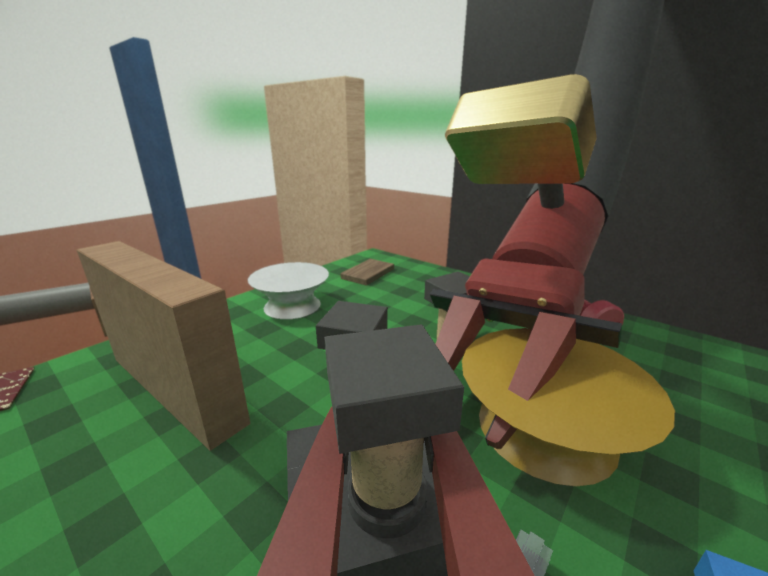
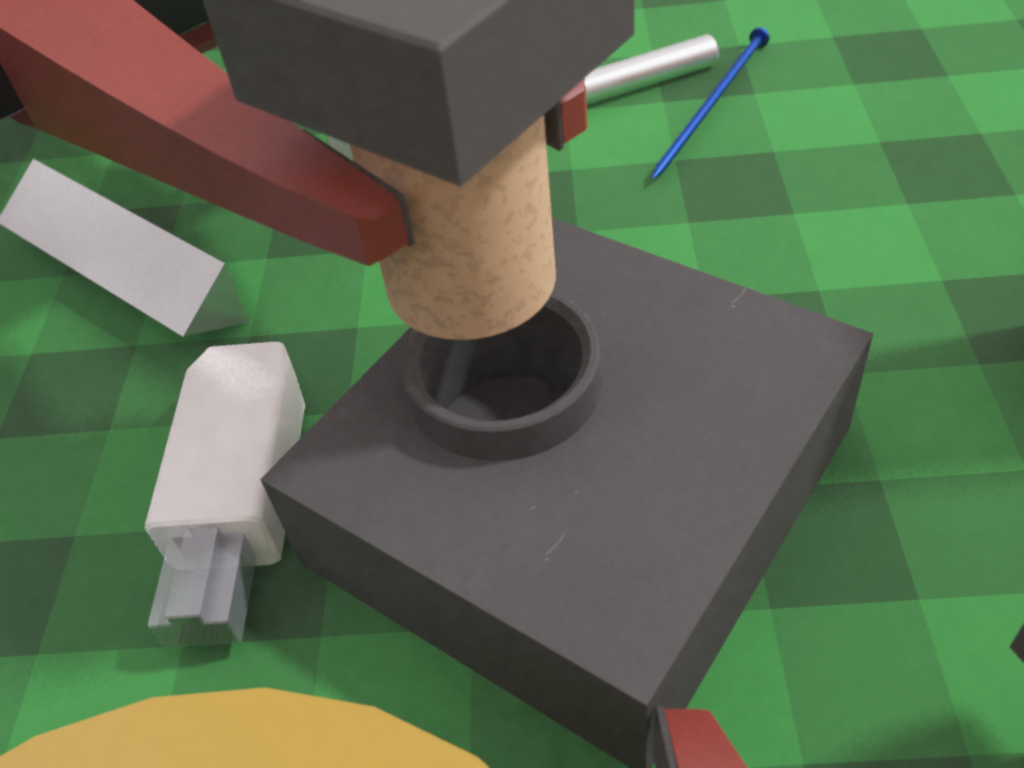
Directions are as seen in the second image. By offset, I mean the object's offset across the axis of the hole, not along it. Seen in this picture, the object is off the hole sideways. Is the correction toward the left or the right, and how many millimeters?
Toward the right, 2.3 mm

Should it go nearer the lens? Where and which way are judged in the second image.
Yes

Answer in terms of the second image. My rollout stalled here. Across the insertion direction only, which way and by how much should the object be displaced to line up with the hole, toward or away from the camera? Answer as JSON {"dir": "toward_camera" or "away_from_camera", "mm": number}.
{"dir": "toward_camera", "mm": 4.2}

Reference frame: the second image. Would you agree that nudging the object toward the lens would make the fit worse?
No
